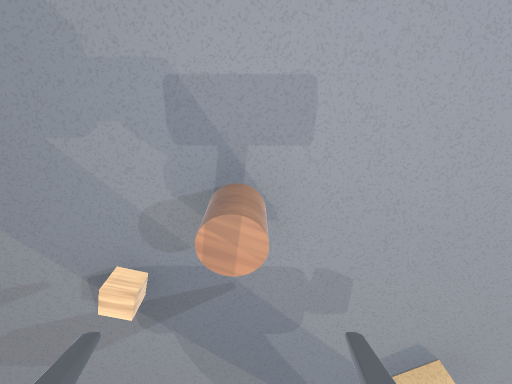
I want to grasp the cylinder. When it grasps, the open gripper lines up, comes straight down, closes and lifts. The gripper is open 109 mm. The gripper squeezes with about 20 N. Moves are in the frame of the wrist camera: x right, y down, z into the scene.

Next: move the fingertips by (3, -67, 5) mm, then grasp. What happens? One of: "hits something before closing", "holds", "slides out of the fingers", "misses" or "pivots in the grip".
misses

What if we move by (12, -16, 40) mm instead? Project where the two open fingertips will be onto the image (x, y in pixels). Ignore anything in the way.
(161, 270) and (341, 271)

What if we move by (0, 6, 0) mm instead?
(100, 347) and (345, 347)

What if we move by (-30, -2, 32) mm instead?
(83, 298) and (273, 298)

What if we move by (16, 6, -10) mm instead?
(123, 365) and (392, 365)
